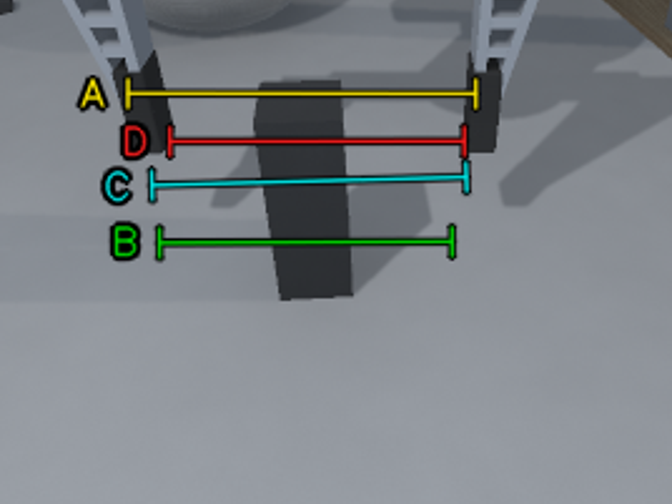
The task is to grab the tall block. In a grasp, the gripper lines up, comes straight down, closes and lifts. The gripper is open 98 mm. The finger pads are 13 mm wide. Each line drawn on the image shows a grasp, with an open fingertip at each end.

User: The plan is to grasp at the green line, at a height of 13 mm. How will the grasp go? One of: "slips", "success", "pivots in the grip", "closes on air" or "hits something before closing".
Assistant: success
